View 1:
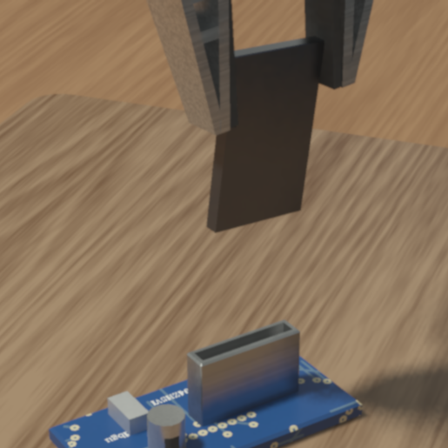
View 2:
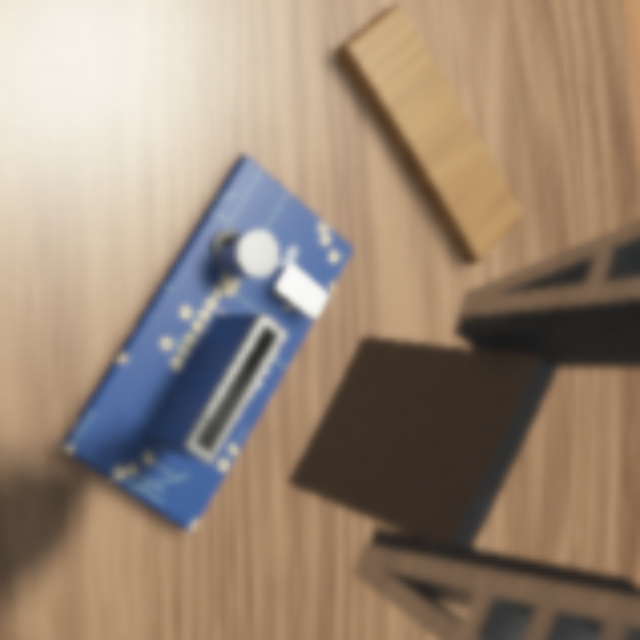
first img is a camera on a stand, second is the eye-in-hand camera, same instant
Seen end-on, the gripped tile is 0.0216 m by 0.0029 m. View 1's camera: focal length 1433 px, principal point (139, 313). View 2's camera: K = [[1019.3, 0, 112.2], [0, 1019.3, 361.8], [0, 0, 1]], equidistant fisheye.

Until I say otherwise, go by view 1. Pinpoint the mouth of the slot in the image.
(244, 341)

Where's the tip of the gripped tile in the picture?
(254, 219)

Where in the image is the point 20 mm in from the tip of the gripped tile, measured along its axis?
(266, 124)

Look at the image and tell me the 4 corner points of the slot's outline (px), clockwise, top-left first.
(194, 353), (283, 322), (292, 329), (202, 360)

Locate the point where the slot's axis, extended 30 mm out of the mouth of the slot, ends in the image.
(244, 210)

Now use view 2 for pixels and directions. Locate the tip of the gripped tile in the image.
(333, 413)

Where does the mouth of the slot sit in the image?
(238, 387)

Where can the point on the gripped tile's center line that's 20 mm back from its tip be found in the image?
(419, 436)

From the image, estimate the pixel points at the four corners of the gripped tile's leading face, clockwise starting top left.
(362, 335), (378, 346), (303, 491), (286, 482)

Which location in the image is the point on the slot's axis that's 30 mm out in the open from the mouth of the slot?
(353, 398)

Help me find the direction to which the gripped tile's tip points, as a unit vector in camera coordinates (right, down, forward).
[-0.30, -0.08, 0.95]

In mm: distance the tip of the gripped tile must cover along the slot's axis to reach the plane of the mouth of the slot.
27.4 mm

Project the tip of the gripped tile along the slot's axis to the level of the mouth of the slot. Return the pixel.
(230, 401)

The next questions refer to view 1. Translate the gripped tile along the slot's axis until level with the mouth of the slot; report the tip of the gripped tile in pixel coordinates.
(253, 337)

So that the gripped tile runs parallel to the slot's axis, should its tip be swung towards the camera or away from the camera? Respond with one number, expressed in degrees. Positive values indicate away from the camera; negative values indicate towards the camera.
1

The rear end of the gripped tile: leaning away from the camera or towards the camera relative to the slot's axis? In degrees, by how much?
1° away

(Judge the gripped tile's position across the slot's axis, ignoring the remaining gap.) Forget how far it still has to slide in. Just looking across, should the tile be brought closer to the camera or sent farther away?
closer

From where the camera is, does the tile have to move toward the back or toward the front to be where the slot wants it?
front

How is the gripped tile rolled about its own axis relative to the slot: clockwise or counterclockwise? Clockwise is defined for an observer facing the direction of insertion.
Counterclockwise

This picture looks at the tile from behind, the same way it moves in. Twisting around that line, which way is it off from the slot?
Counterclockwise.

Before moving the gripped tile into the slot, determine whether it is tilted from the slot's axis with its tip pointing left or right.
Left

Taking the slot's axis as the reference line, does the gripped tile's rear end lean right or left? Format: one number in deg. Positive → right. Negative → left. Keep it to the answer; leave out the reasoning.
6
